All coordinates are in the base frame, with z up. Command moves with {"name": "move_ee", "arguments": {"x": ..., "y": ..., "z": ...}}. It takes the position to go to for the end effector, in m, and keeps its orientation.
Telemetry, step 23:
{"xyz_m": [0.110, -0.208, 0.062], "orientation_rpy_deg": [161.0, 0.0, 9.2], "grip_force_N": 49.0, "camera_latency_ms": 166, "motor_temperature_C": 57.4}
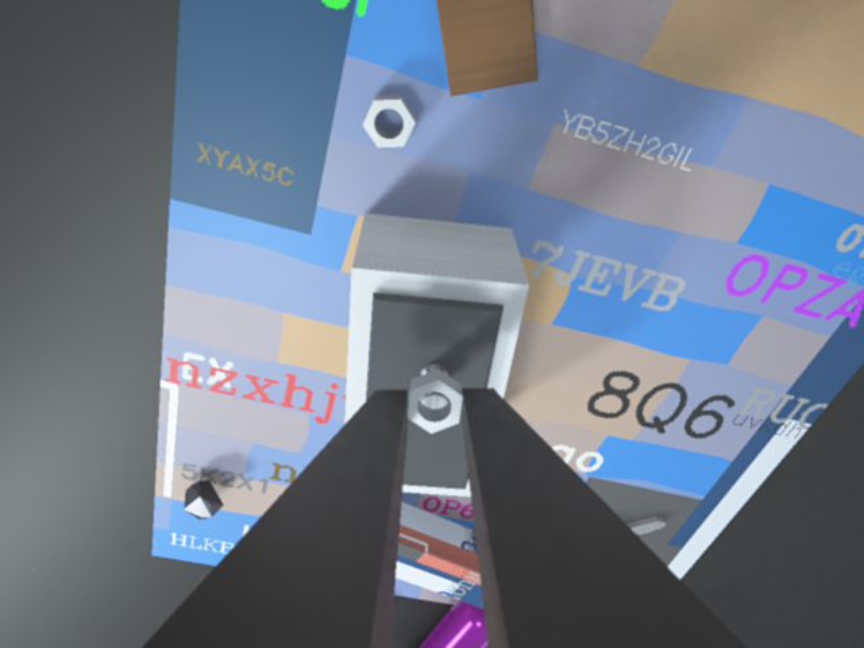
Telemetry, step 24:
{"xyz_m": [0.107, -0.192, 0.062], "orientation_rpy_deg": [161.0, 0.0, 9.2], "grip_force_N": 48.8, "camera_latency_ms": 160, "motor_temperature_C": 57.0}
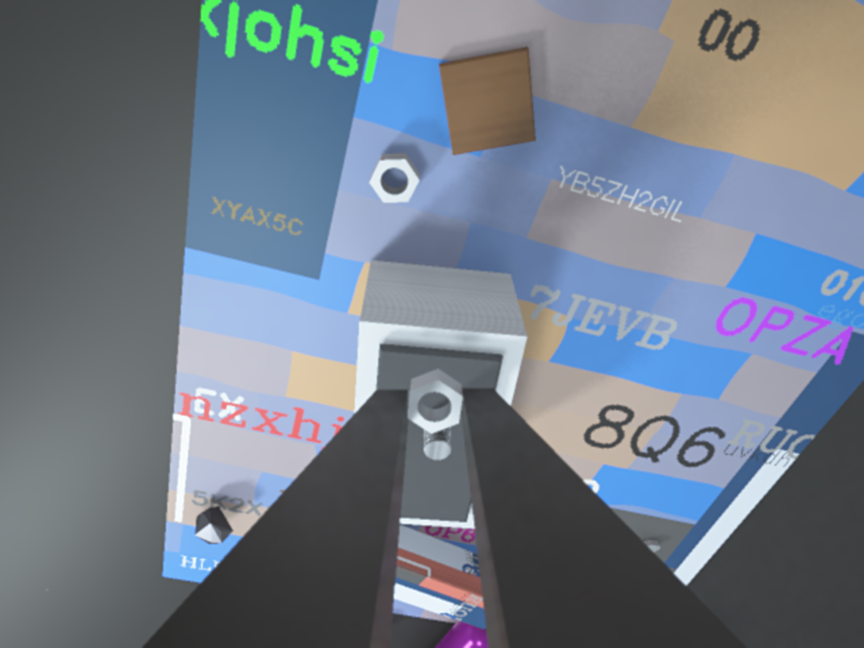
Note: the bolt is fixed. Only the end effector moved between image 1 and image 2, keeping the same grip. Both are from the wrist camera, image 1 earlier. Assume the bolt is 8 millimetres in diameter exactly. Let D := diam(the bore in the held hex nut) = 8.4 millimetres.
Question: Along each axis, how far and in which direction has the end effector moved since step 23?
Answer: [-0.003, 0.016, 0.000]
